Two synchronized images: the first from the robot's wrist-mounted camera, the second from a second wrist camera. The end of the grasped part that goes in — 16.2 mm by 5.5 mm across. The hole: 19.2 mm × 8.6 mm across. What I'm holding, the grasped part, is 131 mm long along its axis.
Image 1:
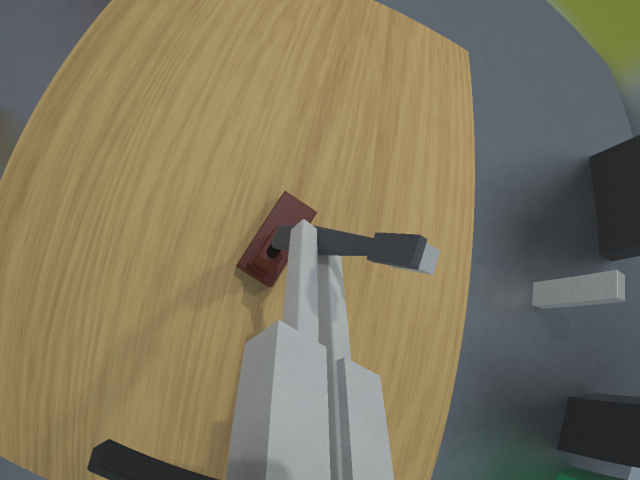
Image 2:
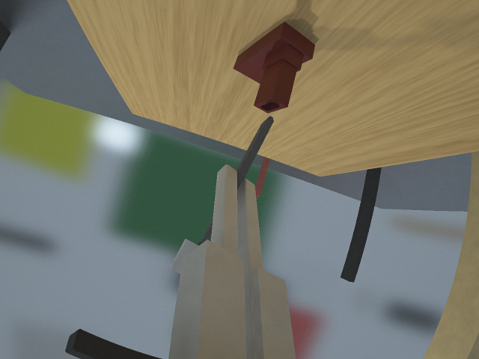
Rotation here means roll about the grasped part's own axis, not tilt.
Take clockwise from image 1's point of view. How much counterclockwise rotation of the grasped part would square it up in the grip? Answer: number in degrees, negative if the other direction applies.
-13
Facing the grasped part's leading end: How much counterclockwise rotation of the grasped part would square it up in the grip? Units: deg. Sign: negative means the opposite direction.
+13
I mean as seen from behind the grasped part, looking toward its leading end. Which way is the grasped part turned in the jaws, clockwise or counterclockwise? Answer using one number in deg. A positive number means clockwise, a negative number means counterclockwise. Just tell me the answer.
-13
